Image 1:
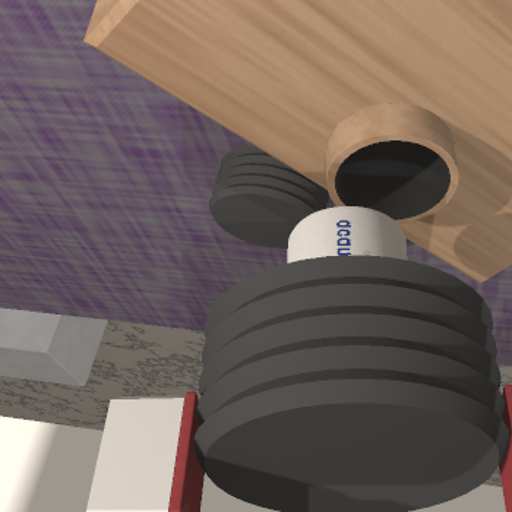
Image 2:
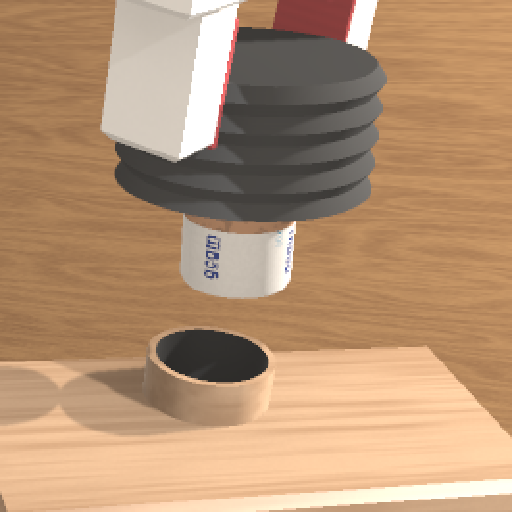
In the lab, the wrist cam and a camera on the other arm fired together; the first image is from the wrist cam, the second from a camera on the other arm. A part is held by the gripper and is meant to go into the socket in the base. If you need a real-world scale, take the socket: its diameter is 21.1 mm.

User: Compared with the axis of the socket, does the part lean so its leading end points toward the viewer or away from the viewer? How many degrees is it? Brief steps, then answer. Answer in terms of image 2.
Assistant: If it were straight, the part would be seen about 67° from end-on
It's seen about 69° from end-on
Its back end leans 69 - 67 = 2° away from the viewer, so its leading end points toward the viewer
=> toward, 2 degrees
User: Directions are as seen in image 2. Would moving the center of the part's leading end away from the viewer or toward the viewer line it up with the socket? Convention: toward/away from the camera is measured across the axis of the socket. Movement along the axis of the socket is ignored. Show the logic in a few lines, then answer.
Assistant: Image 2: leading end at (234, 278), socket at (212, 354)
Image 1: leading end at (347, 240), socket at (392, 182)
Let g be the gap along the axis, d the offset away from image 2's camera, and s the offset to the right in image 2
s ≈ 2.0 mm
In image 2 it looks 14.5 mm out along the axis: 0.89 g + 0.45 d = 14.5
In image 1 it looks -8.6 mm across the axis (right is positive): -0.94 d - 0.35 s = -8.6
Solving: g = 12.0 mm, d = 8.4 mm
=> toward
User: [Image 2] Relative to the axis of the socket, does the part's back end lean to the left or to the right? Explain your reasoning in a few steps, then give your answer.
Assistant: Leading end at (234, 278)
30 mm back along its center line: (248, 112)
If it were straight, that would be at (259, 115)
The difference has a component of 11.3 px to the left
At about 5.83 px/mm, that's 11.3 / 5.83 = 1.9 mm
Its back end leans asin(1.9 / 30) = 4° that way, so its leading end points to the right
=> left
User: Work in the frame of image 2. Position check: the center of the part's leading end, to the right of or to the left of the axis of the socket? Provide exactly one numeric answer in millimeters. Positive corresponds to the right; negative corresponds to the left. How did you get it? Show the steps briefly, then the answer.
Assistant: Leading end at (234, 278), socket at (212, 354)
Gap along the axis ≈ 12.0 mm
Pushed straight in, it lands at (225, 336)
Its miss has a component of 10.9 px to the right
Scale that way ≈ 5.33 px/mm
Offset = 10.9 / 5.33 = 2.0 mm
=> 2.0
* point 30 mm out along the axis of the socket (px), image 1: (402, 321)
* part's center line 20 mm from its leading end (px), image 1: (349, 344)
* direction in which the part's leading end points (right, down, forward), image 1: [-0.02, -0.75, 0.66]
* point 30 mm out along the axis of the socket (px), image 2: (234, 198)
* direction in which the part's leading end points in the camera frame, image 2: [-0.04, 0.82, 0.57]
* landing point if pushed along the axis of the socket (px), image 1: (346, 189)
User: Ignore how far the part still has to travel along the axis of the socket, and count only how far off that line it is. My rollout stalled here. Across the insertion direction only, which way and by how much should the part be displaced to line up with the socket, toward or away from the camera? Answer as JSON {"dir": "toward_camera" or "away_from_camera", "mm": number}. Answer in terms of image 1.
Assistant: {"dir": "toward_camera", "mm": 1.3}
